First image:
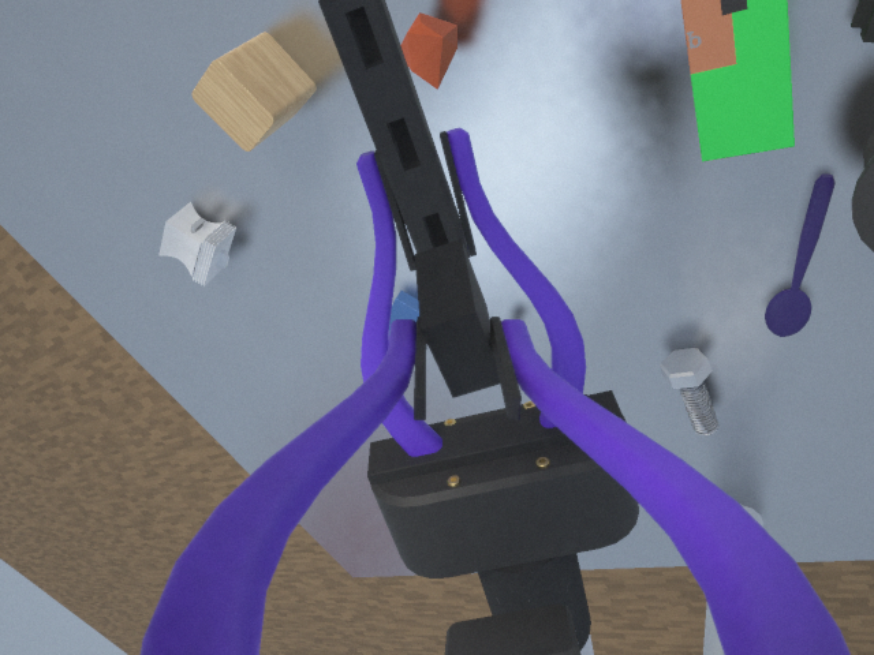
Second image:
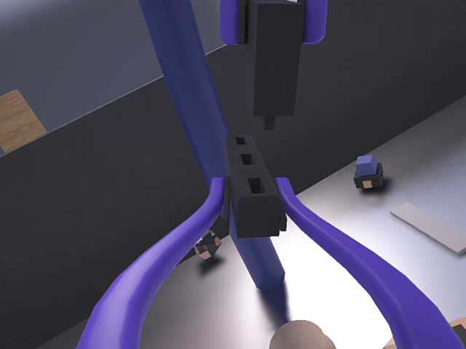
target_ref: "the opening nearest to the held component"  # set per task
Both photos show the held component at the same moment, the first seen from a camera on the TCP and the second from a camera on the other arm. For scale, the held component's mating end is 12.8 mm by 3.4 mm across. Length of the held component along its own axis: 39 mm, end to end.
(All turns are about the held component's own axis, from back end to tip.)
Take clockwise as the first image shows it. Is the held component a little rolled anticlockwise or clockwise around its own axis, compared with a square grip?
Anticlockwise
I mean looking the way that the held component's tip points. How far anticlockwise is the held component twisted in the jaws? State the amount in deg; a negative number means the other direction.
20
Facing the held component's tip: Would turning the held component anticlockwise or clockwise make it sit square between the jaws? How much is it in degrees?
Anticlockwise, 20°
